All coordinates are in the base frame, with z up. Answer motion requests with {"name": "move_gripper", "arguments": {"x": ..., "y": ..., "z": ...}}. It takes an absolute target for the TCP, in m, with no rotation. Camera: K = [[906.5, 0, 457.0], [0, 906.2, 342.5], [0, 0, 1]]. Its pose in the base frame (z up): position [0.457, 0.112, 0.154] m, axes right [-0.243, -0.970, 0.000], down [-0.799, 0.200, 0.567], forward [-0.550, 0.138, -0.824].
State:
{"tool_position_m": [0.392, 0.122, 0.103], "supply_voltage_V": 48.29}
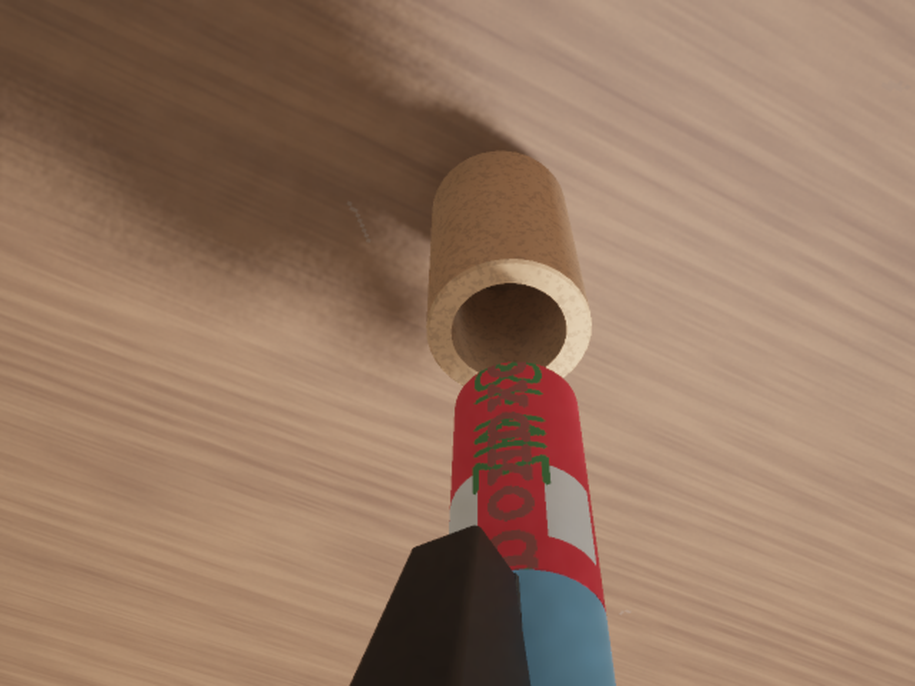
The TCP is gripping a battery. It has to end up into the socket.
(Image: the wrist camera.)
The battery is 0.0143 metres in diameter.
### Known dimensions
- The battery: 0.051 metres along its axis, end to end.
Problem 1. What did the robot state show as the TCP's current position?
[0.392, 0.122, 0.103]

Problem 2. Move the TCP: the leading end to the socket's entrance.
{"name": "move_gripper", "arguments": {"x": 0.392, "y": 0.122, "z": 0.087}}
